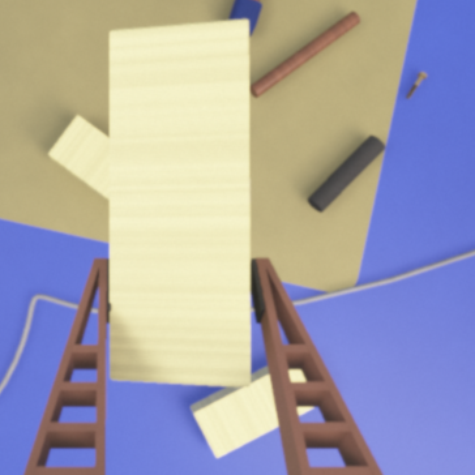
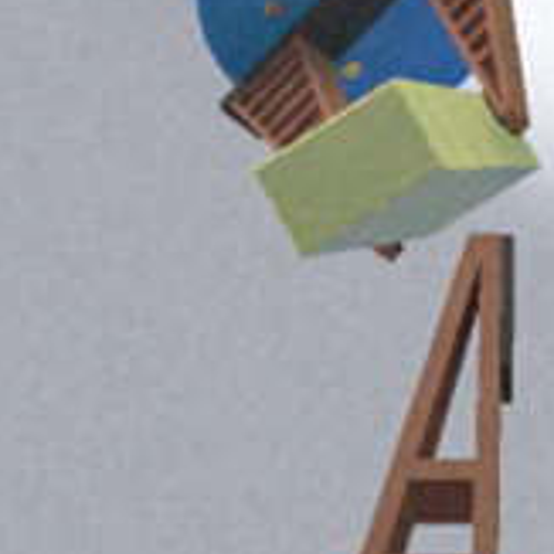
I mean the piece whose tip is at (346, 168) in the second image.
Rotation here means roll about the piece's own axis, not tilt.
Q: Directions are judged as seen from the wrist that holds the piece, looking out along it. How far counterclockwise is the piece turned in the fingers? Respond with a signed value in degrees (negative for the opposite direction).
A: 13
